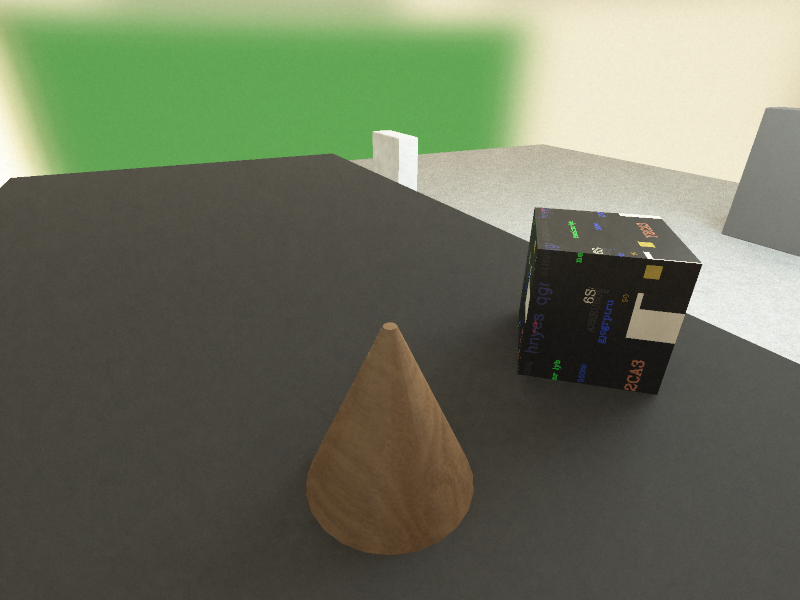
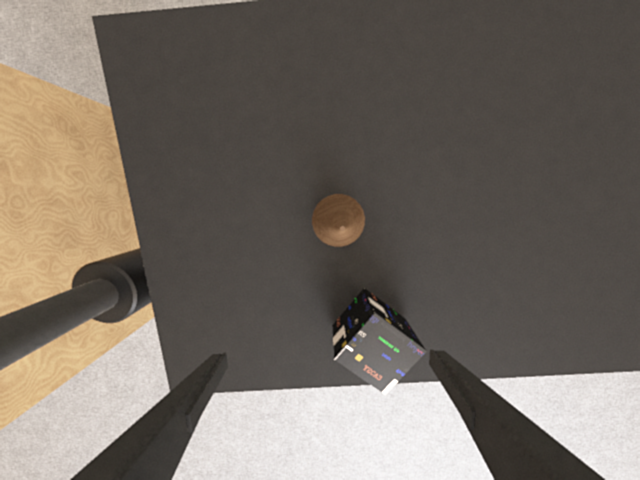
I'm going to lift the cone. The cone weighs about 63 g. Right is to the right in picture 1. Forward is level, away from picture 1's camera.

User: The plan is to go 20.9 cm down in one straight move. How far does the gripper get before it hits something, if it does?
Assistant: All the way
